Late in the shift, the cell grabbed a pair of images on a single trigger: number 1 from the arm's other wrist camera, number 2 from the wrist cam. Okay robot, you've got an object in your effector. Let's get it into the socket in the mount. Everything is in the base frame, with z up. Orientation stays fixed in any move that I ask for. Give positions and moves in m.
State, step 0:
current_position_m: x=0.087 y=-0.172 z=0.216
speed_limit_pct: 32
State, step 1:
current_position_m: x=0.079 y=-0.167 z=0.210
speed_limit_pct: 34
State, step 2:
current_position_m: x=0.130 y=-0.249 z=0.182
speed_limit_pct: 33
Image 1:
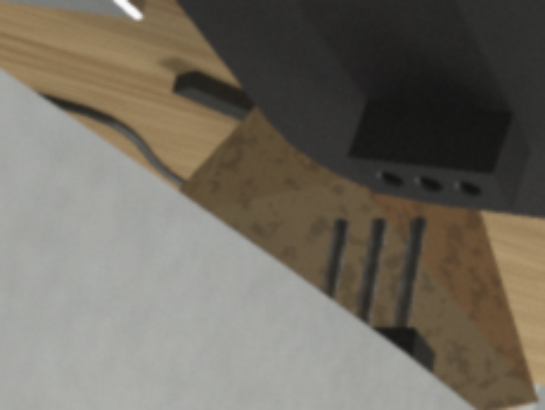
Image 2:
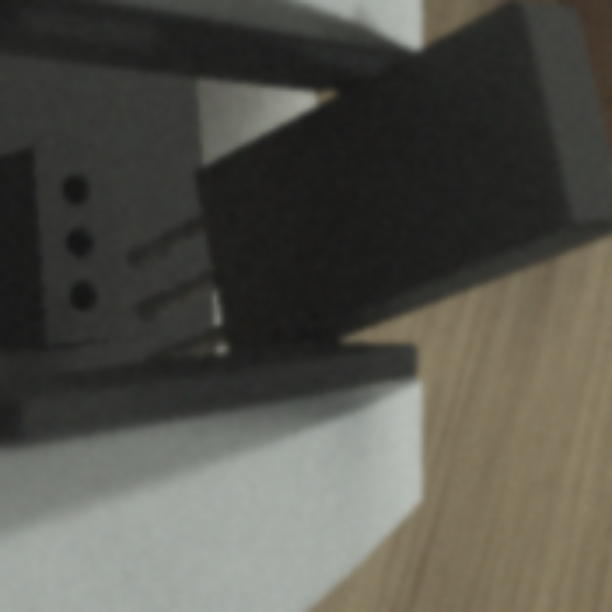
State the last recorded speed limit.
33%
